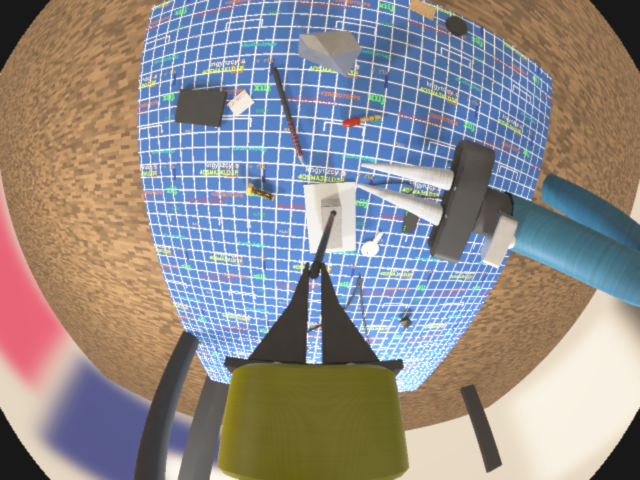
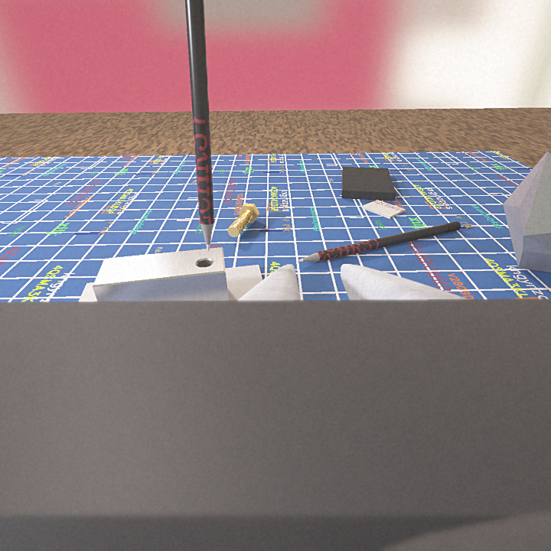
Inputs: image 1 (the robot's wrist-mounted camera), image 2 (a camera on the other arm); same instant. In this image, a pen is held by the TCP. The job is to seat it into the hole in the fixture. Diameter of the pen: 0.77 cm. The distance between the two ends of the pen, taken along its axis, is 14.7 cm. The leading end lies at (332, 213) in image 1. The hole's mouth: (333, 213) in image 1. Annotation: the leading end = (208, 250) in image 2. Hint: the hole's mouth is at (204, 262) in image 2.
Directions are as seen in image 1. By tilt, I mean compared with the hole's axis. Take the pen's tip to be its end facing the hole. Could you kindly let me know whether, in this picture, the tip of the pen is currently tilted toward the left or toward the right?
The tip is tilted toward the right.

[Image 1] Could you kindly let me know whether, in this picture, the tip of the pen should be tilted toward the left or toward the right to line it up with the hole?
The tip should be tilted toward the left.

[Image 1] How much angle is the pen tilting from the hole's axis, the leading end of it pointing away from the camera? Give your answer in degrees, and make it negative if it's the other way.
5

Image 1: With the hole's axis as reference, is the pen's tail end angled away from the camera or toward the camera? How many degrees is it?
toward, 5°

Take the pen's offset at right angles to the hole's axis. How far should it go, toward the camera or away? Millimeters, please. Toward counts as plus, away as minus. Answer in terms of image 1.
-3 mm

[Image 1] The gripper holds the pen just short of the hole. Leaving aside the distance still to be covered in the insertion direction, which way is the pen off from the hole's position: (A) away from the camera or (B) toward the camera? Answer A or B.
B
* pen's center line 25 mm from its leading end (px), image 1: (330, 219)
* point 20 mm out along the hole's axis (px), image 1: (334, 219)
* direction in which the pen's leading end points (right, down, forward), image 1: [0.15, -0.42, 0.90]
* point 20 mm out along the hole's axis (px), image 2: (199, 229)
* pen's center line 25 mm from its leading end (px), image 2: (206, 205)
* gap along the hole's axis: 7 mm
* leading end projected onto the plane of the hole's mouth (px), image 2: (209, 261)
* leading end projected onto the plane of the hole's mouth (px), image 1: (332, 211)

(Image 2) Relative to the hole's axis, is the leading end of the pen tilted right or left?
left

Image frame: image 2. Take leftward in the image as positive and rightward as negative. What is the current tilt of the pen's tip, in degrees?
4°
